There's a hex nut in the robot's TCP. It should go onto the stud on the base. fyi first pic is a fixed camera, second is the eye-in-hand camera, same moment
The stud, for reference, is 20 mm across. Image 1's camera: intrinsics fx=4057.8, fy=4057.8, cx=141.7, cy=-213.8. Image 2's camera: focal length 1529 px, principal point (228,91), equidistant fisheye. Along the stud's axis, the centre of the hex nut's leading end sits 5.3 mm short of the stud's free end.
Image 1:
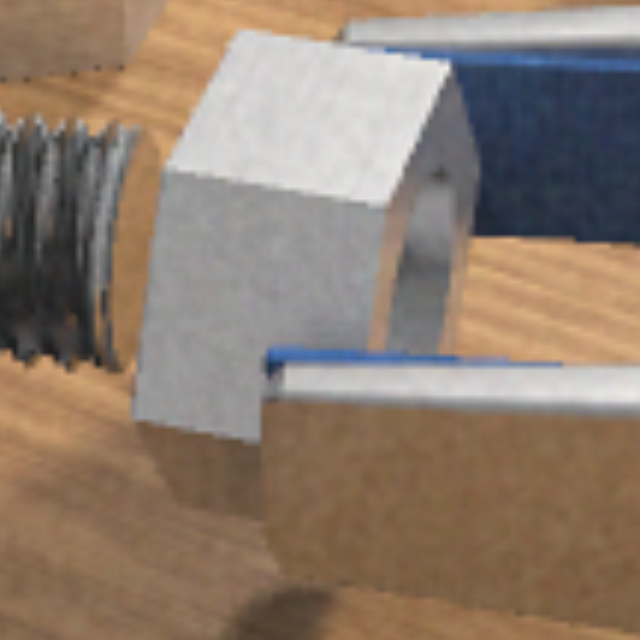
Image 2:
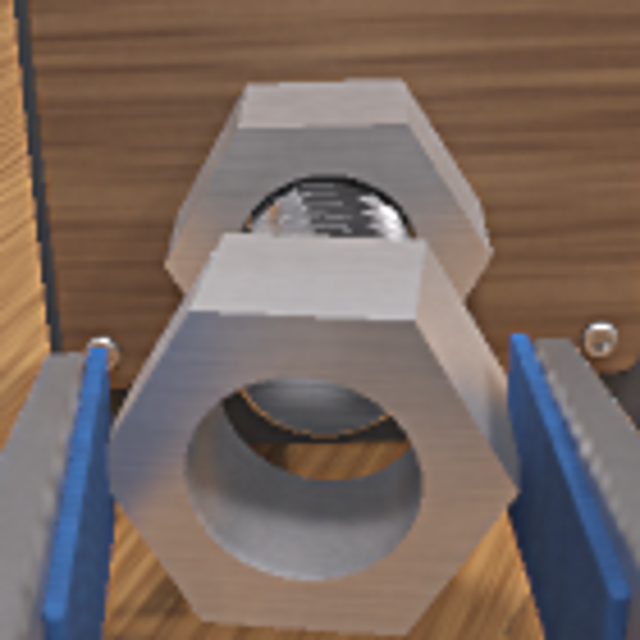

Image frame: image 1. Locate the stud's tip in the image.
(137,249)
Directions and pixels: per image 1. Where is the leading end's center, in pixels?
(204,267)
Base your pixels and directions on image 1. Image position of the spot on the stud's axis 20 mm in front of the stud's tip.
(395,276)
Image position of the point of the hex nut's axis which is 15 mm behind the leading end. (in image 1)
(394,300)
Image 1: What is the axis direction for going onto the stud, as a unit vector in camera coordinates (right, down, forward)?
[-0.98, -0.08, 0.21]
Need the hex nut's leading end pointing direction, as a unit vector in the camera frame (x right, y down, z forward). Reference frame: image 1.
[-0.95, -0.14, 0.29]
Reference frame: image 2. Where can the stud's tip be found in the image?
(325,354)
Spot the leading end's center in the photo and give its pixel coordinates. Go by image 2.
(325,389)
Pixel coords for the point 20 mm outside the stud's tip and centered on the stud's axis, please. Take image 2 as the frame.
(322,458)
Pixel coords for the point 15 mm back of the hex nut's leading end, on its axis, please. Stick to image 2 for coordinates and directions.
(305,470)
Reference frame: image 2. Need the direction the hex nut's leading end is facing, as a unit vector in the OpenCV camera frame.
[0.17, -0.30, 0.94]
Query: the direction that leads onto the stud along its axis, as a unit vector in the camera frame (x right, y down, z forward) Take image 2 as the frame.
[0.07, -0.29, 0.95]
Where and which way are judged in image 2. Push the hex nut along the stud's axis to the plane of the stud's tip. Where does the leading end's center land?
(325,363)
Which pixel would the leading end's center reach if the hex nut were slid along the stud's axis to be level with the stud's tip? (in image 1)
(137,260)
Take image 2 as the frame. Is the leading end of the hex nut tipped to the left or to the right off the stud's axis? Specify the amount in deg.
right, 6°
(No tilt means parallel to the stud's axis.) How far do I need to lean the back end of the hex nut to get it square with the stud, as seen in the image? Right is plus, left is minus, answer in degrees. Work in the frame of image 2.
6°
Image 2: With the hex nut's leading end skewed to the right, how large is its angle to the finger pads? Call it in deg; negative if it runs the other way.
10
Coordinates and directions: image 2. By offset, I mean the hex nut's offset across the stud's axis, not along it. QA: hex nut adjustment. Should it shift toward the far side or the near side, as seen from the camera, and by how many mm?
Near side, 1.0 mm
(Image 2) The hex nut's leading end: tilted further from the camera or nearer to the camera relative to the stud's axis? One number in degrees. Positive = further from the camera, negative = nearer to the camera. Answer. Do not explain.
-1
